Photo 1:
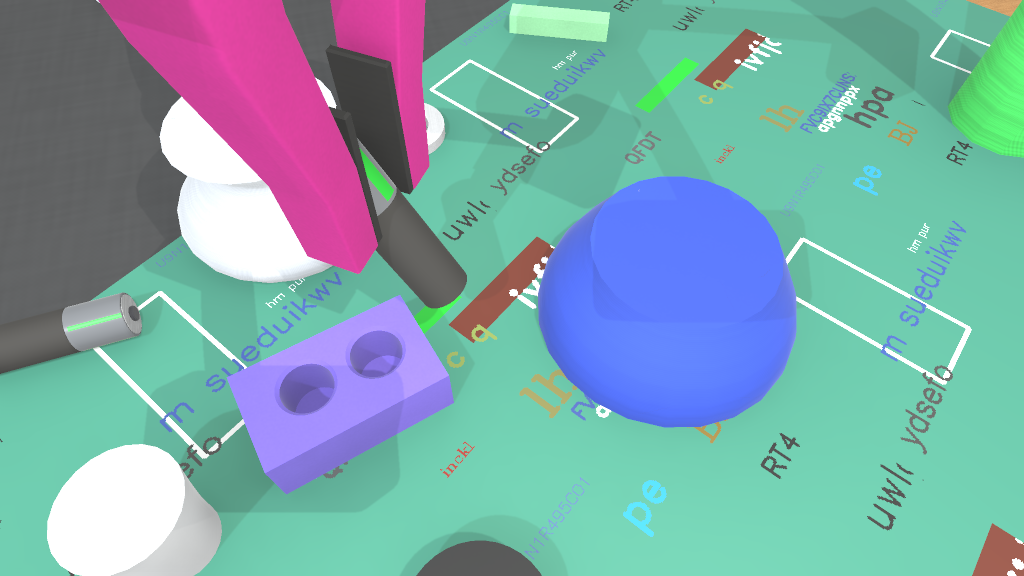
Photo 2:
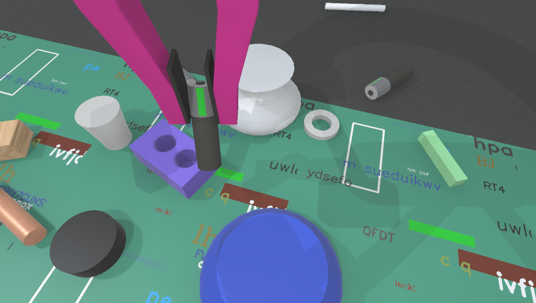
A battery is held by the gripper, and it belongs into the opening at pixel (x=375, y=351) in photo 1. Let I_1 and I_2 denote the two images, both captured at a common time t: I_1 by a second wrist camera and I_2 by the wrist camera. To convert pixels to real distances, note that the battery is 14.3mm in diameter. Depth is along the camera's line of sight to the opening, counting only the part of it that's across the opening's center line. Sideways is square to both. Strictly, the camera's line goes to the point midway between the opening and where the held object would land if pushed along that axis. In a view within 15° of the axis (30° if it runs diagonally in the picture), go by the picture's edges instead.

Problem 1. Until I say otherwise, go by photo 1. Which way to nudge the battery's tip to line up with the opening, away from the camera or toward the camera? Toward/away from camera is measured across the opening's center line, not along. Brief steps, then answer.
Photo 1: tip at [445, 288], opening at [375, 351]
Photo 2: tip at [209, 165], opening at [185, 157]
Let g be the gap along the axis, d the offset away from photo 1's camera, and s the offset to the right in photo 1
s ≈ 23.1 mm
In photo 1 it looks 9.4 mm out along the axis: 0.5 g + 0.86 d - 0.11 s = 9.4
In photo 2 it looks 11.0 mm across the axis (right is positive): 0.98 d + 0.2 s = 11.0
Solving: g = 12.7 mm, d = 6.5 mm
Final answer: toward

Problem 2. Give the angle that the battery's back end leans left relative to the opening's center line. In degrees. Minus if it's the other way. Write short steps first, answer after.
Tip at [445, 288]
30 mm back along its center line: [381, 213]
If it were straight, that would be at [435, 219]
The difference has a component of 49.6 px left
At about 4.15 px/mm, that's 49.6 / 4.15 = 12.0 mm
Its back end leans asin(12.0 / 30) = 24° that way, so its tip points right
Final answer: 24

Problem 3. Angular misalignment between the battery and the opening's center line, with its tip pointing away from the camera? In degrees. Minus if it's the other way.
-19

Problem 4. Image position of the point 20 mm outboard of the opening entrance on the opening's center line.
[361, 314]

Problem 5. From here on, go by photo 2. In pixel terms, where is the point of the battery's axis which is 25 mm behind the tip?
[205, 127]

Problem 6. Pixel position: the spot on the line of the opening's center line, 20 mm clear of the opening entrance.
[178, 140]

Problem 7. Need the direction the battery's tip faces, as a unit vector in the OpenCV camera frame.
[0.00, 0.90, 0.44]

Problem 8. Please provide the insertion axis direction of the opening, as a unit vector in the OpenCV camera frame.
[-0.01, 0.55, 0.83]

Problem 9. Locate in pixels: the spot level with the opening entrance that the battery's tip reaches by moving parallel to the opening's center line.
[212, 175]

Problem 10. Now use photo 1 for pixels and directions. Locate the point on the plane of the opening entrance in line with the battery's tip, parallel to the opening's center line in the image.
[449, 312]
